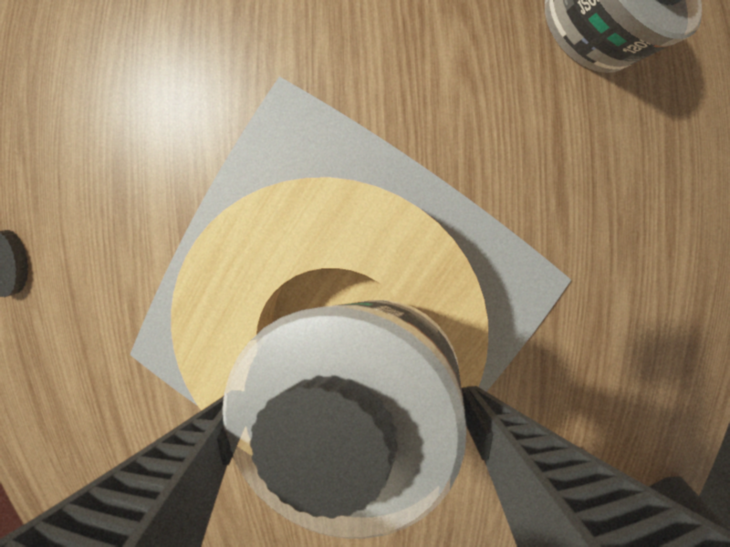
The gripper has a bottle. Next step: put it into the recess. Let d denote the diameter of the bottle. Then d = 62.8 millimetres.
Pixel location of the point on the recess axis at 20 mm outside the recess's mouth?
[327, 365]

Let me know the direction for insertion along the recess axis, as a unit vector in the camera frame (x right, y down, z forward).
[0.05, -0.19, 0.98]

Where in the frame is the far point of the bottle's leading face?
[365, 442]

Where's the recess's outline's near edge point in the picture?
[344, 268]

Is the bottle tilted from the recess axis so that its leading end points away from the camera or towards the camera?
Away

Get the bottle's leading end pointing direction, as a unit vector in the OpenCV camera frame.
[0.22, 0.04, 0.98]

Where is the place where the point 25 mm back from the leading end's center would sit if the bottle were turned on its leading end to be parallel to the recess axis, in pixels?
[379, 409]

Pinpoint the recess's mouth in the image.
[333, 346]

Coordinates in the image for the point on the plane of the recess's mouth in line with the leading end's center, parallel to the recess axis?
[380, 359]

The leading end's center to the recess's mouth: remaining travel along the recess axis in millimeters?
18.3 mm

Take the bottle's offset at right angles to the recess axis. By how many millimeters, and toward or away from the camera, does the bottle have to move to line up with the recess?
2.6 mm toward the camera.

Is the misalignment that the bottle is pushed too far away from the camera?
Yes

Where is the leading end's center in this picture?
[380, 377]

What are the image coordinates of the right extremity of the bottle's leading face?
[452, 391]

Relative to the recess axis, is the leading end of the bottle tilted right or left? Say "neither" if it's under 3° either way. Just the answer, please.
Right
